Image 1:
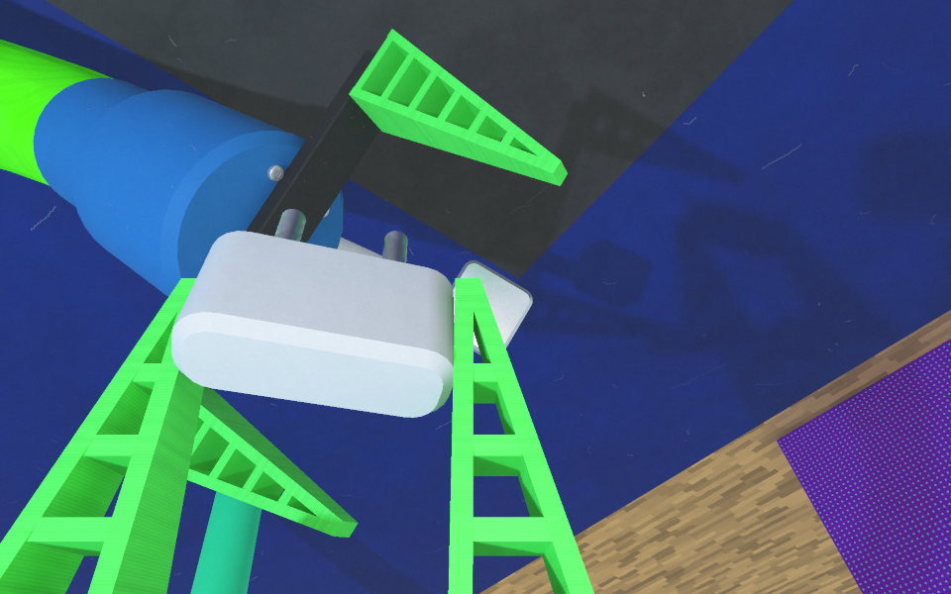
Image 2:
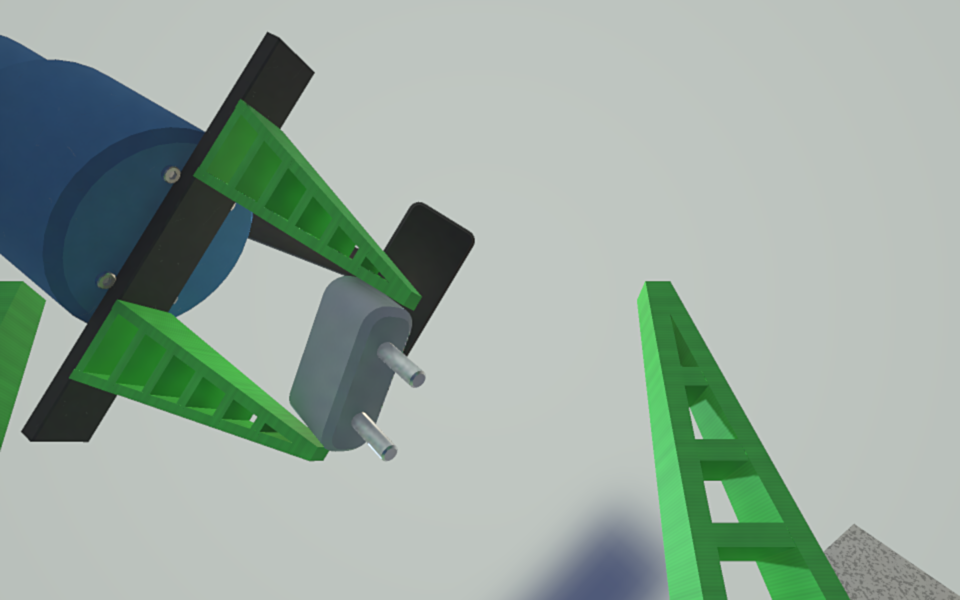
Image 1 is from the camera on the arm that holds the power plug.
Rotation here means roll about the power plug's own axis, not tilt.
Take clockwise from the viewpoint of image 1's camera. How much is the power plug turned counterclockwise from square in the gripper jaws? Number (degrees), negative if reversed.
-16
